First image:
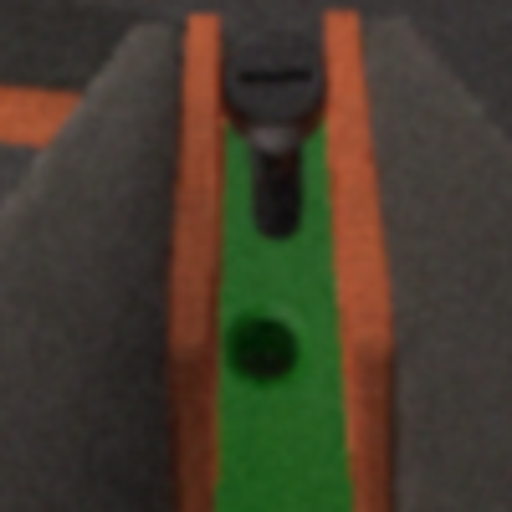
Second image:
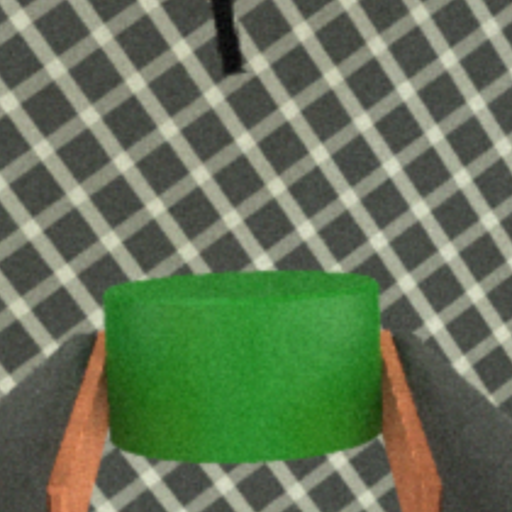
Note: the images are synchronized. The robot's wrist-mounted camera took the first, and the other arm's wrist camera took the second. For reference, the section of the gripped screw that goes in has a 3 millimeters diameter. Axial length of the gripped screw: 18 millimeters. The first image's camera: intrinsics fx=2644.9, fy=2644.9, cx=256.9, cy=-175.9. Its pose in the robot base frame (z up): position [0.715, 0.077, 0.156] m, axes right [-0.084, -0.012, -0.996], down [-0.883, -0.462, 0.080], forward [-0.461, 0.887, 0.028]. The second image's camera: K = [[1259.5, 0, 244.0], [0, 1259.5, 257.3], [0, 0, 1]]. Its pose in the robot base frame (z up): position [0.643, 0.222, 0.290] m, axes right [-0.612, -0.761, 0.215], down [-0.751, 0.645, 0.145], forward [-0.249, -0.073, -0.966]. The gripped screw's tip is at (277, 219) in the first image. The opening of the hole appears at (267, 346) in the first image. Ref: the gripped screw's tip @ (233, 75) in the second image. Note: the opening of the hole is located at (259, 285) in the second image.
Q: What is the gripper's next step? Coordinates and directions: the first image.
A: Swing the gripped screw's back end 7.8° toward the bottom of the picture, pivoting on its tip. Move the gripped screw 2 mm toward the bottom of the picture. Then guide it straight in.
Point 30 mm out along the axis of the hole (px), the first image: (278, 210)
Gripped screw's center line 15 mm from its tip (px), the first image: (275, 100)
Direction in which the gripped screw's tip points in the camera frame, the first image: [0.02, 0.54, 0.84]
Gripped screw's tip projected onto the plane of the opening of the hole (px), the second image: (241, 285)
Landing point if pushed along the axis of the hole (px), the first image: (269, 317)
